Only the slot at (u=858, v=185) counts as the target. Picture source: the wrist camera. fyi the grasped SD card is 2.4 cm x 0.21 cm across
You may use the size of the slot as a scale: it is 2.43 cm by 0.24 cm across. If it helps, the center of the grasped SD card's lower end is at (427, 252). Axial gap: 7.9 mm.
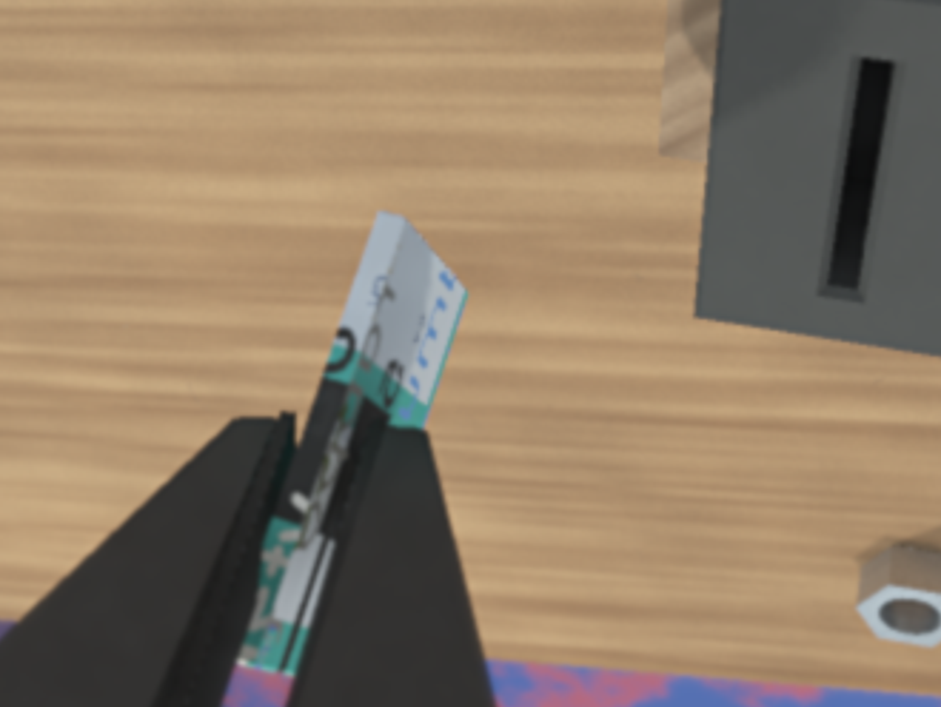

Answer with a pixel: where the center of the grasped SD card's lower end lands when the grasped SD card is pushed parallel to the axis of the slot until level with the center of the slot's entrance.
(451, 178)

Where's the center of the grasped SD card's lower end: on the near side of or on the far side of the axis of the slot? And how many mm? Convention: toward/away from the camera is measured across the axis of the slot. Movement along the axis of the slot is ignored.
Far side, 9.5 mm

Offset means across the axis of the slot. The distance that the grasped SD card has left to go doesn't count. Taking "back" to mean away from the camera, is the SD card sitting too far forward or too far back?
too far back

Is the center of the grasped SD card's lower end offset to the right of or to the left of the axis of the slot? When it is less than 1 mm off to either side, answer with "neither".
Left

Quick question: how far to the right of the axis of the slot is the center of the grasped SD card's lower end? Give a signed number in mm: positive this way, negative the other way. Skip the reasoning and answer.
-30.0

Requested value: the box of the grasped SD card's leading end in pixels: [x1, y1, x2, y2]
[379, 208, 469, 291]

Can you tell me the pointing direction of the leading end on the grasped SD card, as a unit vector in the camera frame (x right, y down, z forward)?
[0.31, -0.92, 0.24]

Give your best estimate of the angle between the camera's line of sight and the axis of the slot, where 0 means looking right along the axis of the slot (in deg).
46°

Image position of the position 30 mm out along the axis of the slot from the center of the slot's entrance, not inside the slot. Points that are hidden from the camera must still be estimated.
(813, 518)

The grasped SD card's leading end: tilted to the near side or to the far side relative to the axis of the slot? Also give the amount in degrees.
Near side, 30°

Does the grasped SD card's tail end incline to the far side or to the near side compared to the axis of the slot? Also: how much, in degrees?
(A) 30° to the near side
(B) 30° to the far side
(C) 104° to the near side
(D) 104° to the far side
B

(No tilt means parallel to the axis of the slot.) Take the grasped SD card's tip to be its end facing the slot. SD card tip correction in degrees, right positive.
-4

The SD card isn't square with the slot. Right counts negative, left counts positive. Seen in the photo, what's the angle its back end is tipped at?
4°
